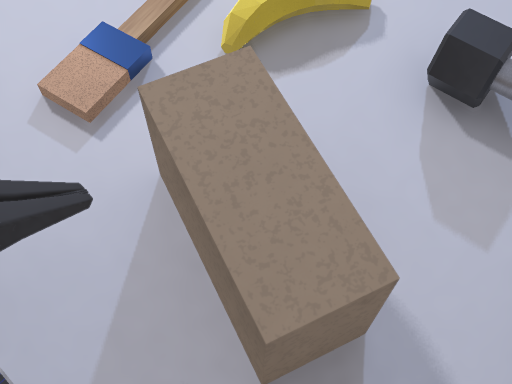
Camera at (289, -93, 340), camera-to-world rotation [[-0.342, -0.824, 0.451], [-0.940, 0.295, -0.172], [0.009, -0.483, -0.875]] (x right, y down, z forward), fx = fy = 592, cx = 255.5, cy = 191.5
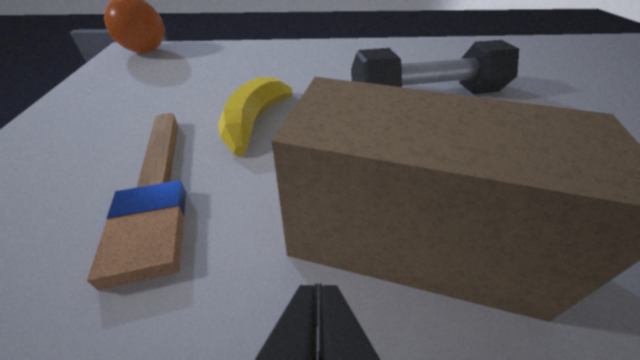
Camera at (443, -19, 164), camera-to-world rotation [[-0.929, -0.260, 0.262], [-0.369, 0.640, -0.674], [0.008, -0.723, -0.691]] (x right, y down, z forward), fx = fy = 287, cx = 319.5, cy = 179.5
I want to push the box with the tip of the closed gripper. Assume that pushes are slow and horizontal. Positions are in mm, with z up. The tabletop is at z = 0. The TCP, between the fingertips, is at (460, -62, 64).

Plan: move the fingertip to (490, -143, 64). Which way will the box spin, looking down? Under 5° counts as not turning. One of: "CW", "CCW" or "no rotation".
CW
